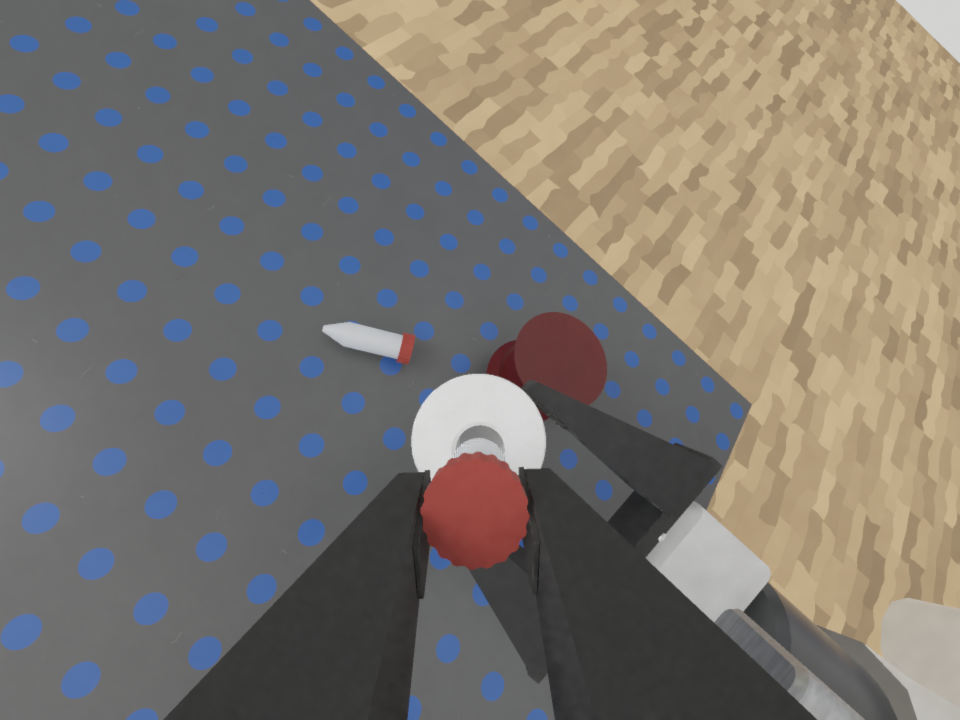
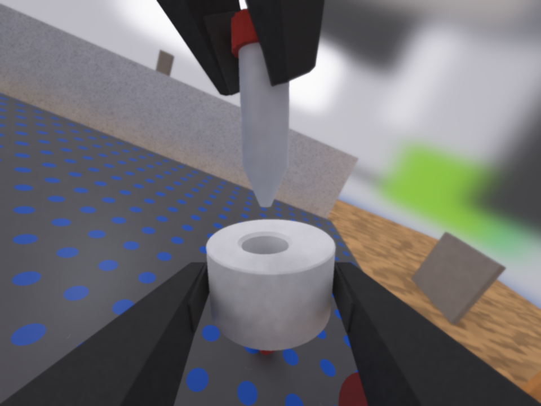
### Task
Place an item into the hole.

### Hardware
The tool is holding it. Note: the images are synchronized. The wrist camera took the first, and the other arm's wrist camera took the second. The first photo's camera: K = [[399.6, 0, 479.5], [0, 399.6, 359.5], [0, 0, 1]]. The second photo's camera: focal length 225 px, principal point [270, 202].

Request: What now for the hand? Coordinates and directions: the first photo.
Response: It's lined up and straight, so slide it straight in.
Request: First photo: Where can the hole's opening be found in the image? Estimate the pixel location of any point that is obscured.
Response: [480, 450]
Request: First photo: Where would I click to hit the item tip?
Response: [479, 456]
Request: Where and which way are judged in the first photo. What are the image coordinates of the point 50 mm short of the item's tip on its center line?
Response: [475, 507]
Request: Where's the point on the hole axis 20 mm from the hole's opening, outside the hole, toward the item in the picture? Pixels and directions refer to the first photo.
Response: [479, 462]
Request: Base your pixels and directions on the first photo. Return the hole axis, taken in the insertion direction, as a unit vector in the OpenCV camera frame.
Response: [0.01, 0.06, 1.00]
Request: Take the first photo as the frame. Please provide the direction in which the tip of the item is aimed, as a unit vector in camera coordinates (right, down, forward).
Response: [0.01, 0.06, 1.00]
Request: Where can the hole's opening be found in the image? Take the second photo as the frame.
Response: [265, 241]
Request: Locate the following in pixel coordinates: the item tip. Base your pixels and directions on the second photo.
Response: [265, 205]
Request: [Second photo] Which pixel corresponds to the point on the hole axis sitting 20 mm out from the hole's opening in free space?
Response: [264, 186]
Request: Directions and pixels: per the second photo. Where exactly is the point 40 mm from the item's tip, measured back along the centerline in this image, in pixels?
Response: [264, 77]
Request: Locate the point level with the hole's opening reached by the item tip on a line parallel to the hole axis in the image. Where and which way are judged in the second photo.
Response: [265, 241]
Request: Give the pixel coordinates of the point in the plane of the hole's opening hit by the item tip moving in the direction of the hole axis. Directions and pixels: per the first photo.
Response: [480, 449]
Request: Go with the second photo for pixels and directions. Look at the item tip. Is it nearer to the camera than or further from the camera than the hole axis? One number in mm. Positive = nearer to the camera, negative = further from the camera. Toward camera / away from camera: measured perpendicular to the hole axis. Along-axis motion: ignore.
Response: -0.2
